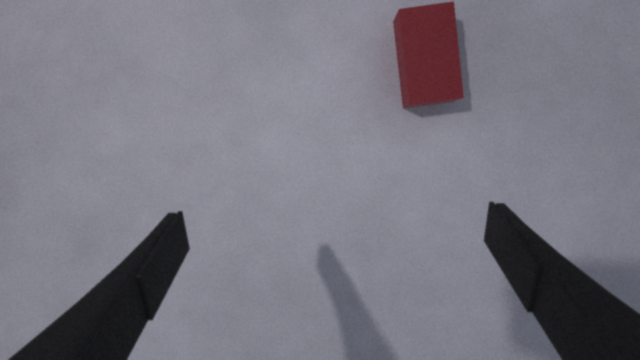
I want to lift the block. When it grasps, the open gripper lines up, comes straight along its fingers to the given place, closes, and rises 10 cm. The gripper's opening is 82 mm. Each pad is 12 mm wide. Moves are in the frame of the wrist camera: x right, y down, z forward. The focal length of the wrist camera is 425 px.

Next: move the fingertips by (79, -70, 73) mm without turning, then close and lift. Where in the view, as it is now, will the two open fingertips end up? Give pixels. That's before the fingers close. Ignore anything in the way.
(414, 55) and (600, 48)

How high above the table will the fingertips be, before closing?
8 mm

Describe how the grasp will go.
A finger hits the block on the way in.

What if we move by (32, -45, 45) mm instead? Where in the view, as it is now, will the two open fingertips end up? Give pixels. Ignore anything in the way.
(306, 98) and (523, 90)

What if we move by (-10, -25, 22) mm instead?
(178, 146) and (429, 137)

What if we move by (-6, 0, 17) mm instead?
(184, 223) and (444, 216)

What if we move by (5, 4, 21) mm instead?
(222, 233) and (475, 226)
